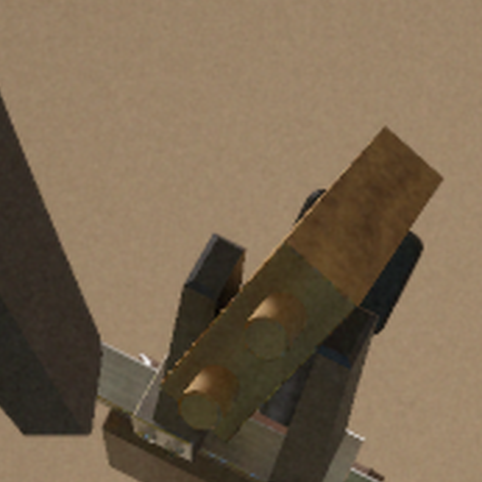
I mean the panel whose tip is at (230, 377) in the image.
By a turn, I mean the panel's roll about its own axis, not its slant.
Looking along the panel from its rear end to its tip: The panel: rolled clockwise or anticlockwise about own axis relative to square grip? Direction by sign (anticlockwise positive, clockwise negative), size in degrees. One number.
+15.6

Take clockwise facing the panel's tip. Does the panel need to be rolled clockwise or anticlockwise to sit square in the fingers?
Anticlockwise

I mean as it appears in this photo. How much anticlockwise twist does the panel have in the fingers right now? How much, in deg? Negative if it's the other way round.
-15.6
